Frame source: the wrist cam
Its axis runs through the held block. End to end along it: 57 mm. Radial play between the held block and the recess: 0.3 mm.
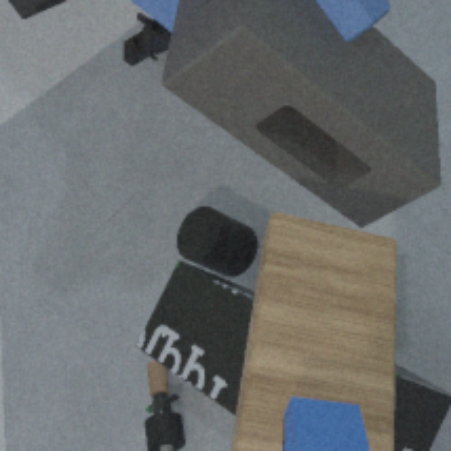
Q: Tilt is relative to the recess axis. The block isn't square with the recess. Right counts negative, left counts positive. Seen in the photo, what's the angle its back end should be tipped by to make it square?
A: -2°
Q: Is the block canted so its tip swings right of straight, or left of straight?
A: Right
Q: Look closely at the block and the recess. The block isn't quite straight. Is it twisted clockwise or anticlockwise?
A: anticlockwise
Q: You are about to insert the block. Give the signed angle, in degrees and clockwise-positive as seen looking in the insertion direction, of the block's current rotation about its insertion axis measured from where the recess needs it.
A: -33°
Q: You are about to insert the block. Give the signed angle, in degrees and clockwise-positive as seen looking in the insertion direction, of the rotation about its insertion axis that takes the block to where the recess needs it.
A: +33°
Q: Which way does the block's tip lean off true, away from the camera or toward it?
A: Away
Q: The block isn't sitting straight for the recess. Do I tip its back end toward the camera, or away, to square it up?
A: Away
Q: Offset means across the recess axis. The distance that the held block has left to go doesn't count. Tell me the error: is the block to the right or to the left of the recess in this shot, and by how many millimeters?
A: To the right, 3.6 millimeters
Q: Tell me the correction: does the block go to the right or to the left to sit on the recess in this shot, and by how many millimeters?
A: To the left, 3.6 millimeters
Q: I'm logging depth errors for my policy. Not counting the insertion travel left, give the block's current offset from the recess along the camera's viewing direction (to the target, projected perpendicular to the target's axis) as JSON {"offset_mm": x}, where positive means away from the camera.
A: {"offset_mm": 3.6}
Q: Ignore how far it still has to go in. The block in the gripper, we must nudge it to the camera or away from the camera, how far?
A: To the camera, 3.6 mm.
